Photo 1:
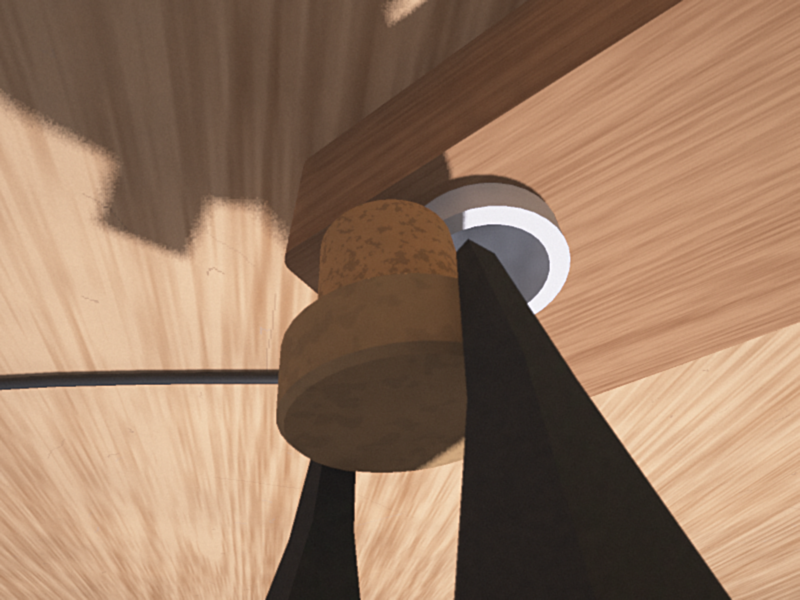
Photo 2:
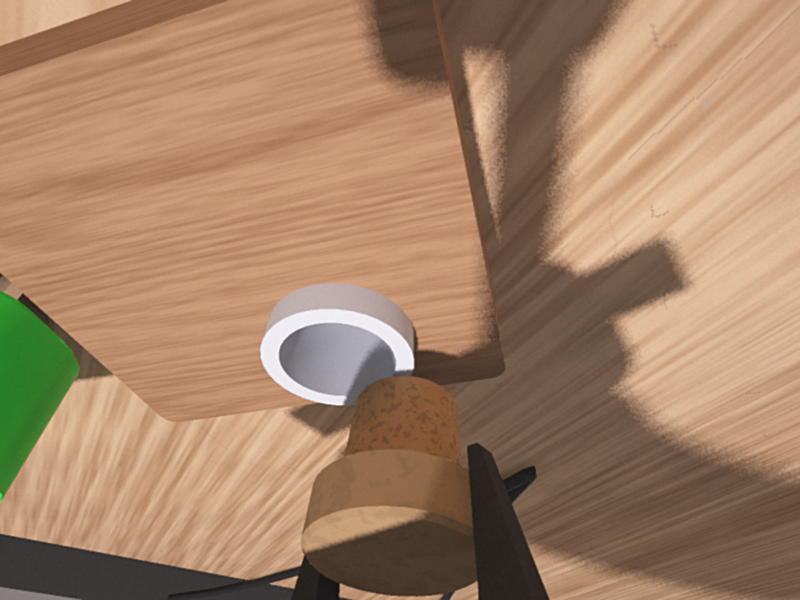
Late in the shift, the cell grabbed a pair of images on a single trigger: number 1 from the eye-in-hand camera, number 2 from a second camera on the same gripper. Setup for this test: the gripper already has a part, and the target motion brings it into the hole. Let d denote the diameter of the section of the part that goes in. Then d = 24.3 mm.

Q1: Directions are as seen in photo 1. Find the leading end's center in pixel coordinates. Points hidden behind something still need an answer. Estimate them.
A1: (387, 252)
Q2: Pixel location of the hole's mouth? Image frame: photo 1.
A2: (484, 276)
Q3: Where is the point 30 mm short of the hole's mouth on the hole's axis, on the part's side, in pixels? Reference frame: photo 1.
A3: (515, 413)
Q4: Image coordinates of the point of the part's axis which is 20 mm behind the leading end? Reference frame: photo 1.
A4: (398, 345)
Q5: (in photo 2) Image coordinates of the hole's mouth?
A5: (337, 362)
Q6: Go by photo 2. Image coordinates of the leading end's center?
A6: (406, 410)
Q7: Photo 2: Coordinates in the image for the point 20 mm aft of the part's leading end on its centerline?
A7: (400, 492)
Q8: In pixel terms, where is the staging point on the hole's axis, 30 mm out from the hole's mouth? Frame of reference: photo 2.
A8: (317, 504)
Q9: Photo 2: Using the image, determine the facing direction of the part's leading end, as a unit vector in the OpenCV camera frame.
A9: [0.07, -0.63, 0.77]
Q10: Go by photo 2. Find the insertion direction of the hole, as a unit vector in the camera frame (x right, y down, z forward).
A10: [0.02, -0.70, 0.71]
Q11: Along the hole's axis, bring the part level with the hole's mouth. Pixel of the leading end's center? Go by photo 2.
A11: (406, 401)
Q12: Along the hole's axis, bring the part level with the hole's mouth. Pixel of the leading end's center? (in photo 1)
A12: (386, 244)
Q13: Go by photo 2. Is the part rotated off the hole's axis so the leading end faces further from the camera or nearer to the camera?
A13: Further
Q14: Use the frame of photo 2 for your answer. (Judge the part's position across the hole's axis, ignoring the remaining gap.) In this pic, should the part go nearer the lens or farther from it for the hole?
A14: Nearer
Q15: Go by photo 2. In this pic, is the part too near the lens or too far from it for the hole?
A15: Too far
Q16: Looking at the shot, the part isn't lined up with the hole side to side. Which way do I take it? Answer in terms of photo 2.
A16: Left
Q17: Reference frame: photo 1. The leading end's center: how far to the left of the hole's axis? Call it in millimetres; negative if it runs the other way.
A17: +17.0
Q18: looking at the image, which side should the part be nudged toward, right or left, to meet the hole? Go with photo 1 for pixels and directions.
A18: right
